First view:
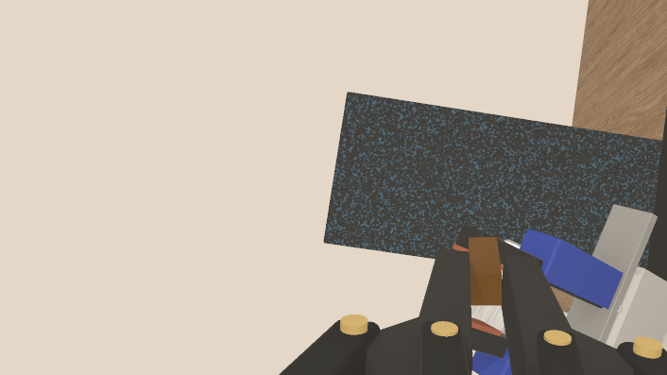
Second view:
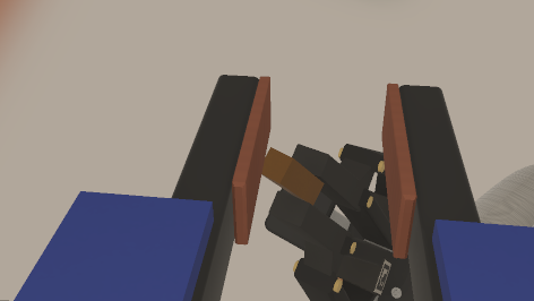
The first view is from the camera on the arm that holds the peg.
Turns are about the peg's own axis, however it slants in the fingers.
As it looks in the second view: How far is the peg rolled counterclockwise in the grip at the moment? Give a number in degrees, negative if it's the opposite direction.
-6

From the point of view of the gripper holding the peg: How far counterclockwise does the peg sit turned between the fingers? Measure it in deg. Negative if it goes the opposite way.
6
